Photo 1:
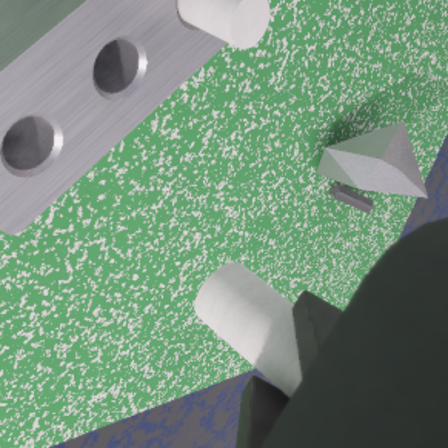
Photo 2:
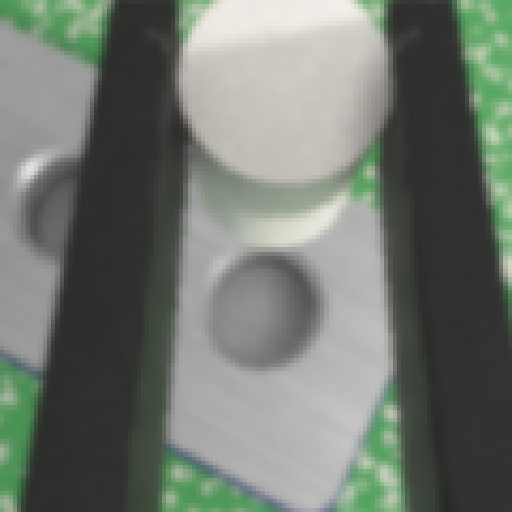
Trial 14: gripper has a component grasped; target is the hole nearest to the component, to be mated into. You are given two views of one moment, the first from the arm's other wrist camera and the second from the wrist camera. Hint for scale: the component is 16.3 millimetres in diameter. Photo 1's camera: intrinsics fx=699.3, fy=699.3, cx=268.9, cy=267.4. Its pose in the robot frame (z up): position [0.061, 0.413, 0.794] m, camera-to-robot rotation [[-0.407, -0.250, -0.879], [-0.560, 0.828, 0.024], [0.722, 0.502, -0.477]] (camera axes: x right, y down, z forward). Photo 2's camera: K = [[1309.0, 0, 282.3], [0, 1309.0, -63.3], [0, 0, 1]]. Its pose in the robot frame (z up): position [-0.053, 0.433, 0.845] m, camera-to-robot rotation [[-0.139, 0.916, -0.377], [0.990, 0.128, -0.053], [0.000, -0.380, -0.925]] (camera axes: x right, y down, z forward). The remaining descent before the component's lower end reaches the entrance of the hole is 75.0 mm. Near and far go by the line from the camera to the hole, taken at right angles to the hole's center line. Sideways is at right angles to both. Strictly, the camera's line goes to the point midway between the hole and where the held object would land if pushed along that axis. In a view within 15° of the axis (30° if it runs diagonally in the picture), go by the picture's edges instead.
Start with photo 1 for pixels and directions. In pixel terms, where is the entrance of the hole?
(32, 145)
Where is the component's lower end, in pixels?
(221, 291)
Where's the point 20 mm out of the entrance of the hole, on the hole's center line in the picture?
(74, 177)
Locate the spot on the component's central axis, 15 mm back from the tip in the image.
(264, 327)
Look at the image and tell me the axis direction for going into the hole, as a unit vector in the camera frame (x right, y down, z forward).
[-0.72, -0.50, 0.48]
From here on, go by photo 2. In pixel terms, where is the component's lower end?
(272, 168)
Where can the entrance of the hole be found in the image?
(262, 304)
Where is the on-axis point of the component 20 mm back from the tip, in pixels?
(278, 128)
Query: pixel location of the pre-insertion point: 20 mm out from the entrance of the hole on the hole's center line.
(260, 286)
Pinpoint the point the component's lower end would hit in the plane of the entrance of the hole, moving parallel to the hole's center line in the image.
(275, 272)
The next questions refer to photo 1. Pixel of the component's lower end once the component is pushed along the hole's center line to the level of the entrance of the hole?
(42, 156)
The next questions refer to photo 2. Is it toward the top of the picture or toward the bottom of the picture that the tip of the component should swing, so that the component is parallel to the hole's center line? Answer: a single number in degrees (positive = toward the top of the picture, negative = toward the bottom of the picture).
-2.2
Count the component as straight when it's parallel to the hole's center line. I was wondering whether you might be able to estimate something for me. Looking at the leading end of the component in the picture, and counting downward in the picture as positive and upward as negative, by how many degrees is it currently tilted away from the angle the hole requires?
-2.2°
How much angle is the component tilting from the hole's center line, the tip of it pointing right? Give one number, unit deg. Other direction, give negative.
-2.0
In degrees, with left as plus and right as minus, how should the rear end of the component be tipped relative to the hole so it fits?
+2.0°
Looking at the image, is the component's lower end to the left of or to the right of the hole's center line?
right
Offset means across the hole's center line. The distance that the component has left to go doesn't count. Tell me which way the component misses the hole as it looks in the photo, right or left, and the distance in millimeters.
Right, 2.0 millimeters
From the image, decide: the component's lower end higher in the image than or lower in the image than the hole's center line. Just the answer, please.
higher
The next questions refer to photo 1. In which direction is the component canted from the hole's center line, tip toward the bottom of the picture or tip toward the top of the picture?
up
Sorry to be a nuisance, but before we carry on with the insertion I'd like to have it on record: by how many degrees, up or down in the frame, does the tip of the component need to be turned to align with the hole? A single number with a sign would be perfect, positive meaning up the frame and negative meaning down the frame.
-2.5°
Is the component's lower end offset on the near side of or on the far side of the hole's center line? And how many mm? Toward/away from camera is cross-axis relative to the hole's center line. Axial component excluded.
5.2 mm to the far side
